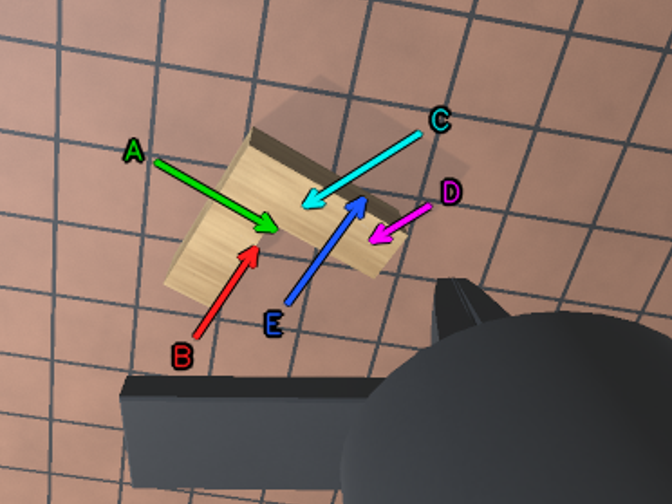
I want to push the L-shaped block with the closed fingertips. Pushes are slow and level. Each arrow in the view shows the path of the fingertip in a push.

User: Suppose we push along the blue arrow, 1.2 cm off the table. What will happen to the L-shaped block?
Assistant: It slides, and turns counterclockwise by about 30° (seen from above).
